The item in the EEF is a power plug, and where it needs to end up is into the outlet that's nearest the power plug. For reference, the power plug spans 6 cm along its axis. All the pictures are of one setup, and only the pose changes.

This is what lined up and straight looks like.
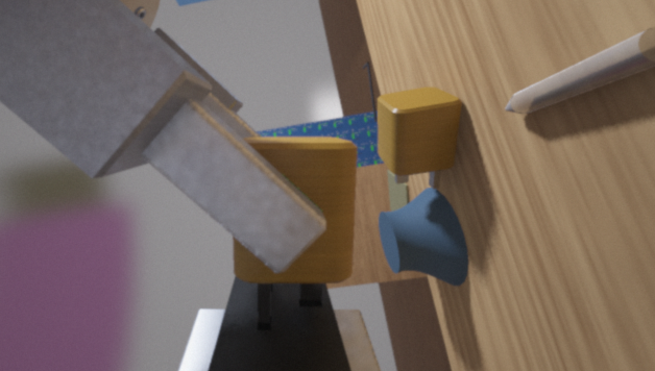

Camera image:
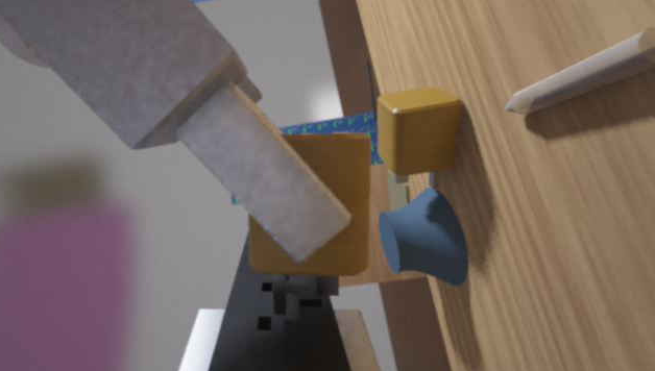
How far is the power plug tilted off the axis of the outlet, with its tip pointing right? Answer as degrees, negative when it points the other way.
1
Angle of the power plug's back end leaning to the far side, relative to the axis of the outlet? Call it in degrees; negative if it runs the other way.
2
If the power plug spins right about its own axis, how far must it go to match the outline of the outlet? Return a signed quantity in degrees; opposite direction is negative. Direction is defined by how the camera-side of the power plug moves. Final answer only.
4

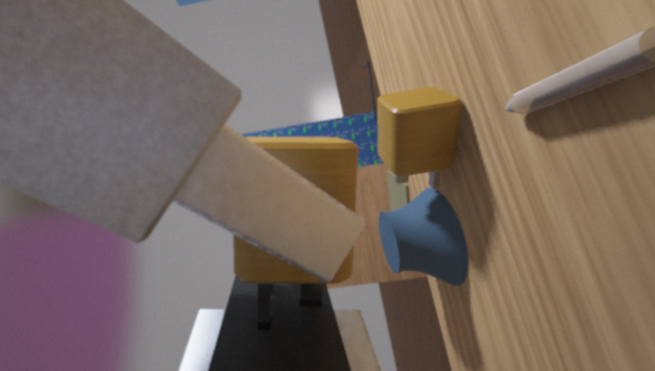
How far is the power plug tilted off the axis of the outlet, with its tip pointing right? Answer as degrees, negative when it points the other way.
0
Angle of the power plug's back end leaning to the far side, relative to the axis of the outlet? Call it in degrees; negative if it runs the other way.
0
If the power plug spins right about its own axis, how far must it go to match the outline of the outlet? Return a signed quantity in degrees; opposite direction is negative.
0

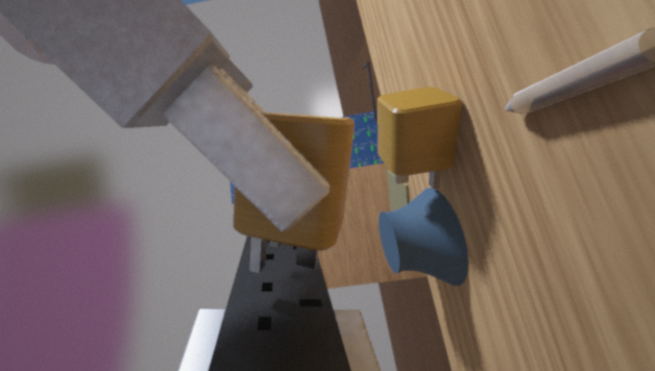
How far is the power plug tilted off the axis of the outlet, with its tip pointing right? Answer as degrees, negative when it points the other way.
-4
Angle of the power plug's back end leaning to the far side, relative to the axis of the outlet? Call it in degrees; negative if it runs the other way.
-3
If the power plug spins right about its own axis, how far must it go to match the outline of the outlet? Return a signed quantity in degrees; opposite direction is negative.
19

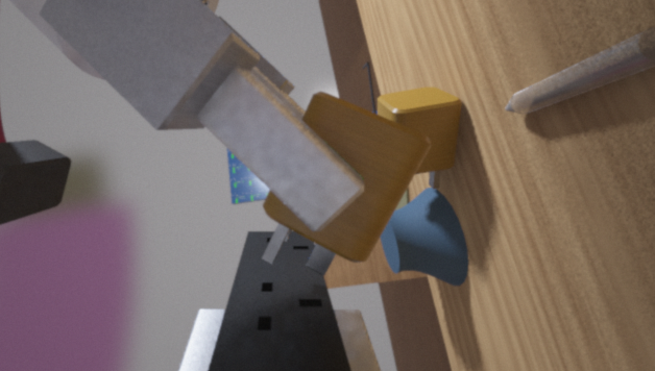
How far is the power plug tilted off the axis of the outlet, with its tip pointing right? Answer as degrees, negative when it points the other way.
-24
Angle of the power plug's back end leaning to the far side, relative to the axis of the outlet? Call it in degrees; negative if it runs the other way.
-2
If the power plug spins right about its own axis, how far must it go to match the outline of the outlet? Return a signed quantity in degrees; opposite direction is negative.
15
